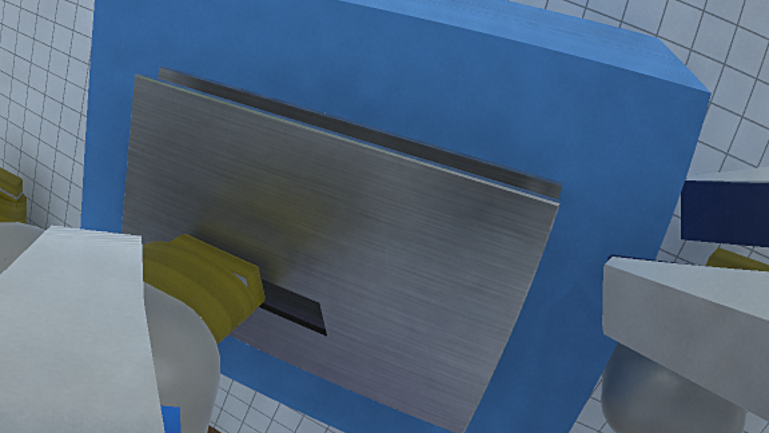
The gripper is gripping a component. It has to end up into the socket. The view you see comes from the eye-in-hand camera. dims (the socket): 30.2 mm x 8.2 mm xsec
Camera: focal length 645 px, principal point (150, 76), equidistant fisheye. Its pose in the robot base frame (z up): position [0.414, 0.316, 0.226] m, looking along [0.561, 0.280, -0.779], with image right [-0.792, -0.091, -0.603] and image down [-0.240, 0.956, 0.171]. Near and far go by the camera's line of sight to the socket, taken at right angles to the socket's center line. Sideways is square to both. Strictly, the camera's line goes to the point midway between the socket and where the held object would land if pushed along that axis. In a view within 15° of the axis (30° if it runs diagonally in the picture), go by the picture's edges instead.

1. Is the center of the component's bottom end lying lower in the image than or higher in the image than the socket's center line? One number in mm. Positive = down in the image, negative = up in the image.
-16.0

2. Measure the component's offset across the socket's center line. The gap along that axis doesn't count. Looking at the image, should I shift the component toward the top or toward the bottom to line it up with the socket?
Shift it toward the bottom of the image.

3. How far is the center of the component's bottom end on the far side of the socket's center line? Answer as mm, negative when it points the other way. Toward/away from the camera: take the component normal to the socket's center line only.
+3.8

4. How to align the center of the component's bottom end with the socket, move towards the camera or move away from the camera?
towards

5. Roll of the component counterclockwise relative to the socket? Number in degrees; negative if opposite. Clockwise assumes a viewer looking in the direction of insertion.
-1.2

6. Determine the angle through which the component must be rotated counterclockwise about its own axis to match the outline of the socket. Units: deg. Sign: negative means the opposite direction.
+1.2

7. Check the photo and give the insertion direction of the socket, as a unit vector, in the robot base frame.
[0.00, 0.00, -1.00]

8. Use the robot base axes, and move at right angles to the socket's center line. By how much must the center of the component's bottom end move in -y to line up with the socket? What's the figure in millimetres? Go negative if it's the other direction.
-5.2

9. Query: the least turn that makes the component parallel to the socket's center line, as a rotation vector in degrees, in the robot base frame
[-1, 0, 0]

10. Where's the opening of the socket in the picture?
(275, 299)

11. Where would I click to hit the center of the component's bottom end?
(218, 262)

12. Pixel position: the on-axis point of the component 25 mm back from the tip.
(157, 305)

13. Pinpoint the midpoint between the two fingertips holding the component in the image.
(88, 340)

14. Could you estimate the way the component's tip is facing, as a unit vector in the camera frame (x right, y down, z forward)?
[0.60, -0.15, 0.78]

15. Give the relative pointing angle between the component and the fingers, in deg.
35.3°

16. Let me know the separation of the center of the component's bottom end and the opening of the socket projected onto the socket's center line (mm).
2.2 mm

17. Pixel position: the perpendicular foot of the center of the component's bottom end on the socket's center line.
(270, 303)

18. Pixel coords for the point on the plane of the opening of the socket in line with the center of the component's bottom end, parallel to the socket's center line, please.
(223, 258)

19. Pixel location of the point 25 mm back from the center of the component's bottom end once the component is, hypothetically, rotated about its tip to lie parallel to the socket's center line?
(157, 306)
